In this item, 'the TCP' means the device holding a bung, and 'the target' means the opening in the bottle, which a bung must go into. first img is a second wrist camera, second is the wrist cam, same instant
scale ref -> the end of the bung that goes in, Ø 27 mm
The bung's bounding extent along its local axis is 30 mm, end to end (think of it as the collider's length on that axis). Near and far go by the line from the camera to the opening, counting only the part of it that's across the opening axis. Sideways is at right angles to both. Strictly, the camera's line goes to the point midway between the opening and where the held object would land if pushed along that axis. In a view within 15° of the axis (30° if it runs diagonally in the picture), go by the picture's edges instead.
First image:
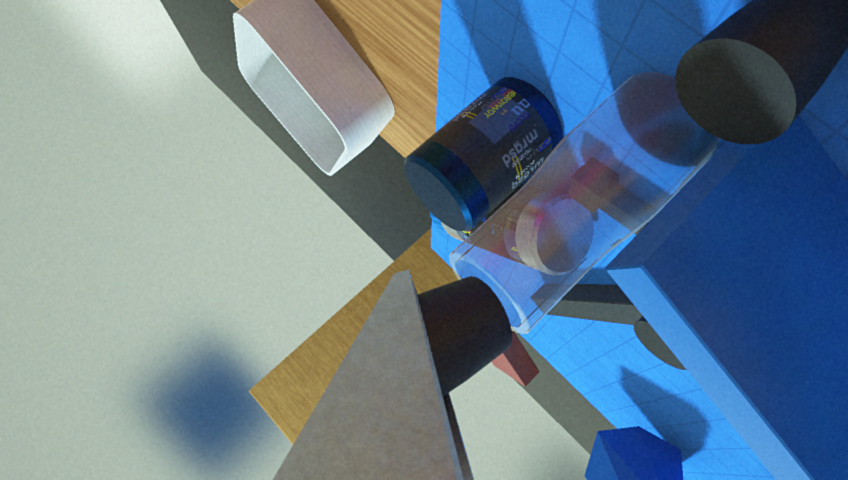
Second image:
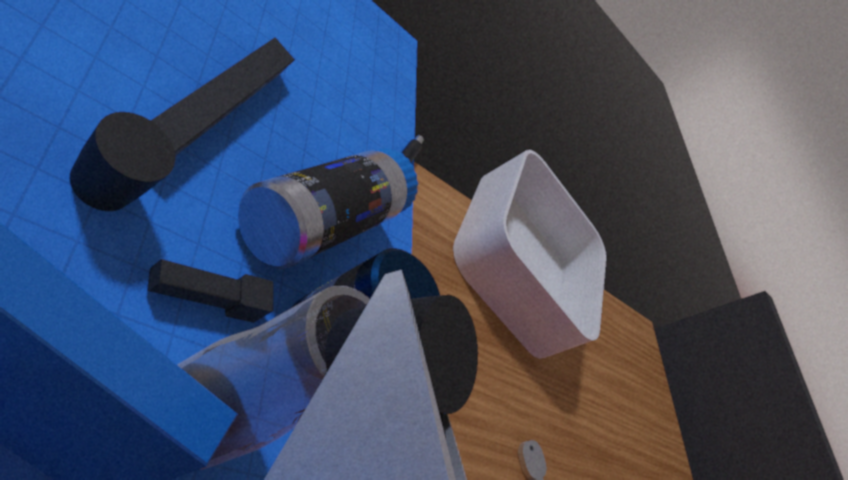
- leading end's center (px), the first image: (485, 313)
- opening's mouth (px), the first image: (487, 293)
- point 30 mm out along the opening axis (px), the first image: (416, 362)
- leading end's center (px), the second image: (354, 353)
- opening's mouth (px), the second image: (353, 339)
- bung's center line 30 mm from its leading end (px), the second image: (449, 353)
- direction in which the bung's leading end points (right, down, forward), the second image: [-0.84, 0.10, 0.54]
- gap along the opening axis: 6.8 mm
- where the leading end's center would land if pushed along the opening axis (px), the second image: (338, 360)
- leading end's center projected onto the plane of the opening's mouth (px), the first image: (501, 297)
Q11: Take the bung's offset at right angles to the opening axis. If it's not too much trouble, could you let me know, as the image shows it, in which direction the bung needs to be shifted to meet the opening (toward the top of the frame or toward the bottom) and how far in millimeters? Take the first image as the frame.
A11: Toward the top of the frame, 3.9 mm
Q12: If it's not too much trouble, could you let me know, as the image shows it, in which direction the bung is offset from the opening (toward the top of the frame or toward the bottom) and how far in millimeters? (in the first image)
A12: Toward the bottom of the frame, 3.9 mm
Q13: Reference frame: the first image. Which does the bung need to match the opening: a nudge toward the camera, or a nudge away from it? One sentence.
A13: It needs a nudge away from the camera.
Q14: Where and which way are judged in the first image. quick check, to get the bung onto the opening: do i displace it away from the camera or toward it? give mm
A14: away from the camera, 8.7 mm
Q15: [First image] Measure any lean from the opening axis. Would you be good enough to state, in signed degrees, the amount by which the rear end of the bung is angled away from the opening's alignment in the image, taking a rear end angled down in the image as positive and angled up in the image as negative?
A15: -14°
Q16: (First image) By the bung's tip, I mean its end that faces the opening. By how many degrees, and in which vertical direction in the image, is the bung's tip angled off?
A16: 14° down
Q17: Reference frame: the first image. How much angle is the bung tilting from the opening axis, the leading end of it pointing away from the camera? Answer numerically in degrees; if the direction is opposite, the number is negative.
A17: 12
